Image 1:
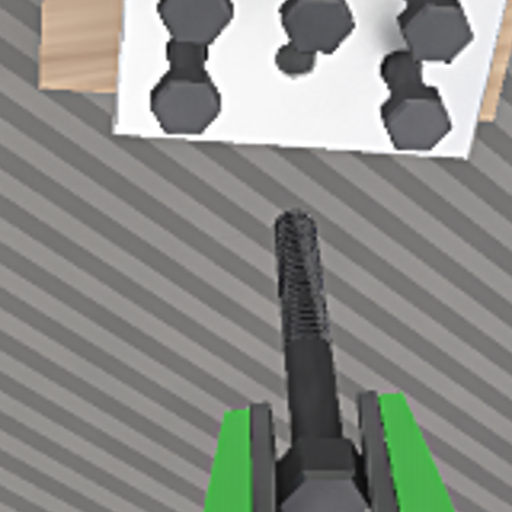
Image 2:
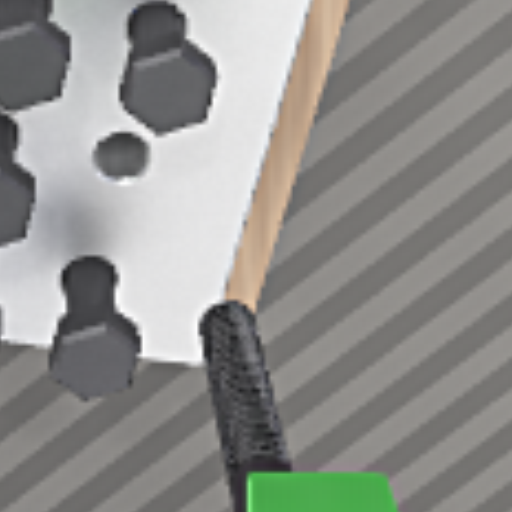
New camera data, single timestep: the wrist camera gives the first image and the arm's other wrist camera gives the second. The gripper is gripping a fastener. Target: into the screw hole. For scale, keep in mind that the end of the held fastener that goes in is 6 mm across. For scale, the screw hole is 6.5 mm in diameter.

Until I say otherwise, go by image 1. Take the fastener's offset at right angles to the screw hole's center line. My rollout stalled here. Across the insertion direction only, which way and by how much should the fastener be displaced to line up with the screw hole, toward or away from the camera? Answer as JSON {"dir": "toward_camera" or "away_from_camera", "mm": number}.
{"dir": "toward_camera", "mm": 8.8}
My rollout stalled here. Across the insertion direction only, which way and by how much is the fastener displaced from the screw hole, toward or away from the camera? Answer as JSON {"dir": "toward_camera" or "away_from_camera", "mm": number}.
{"dir": "away_from_camera", "mm": 8.8}
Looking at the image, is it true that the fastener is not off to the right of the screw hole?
Yes
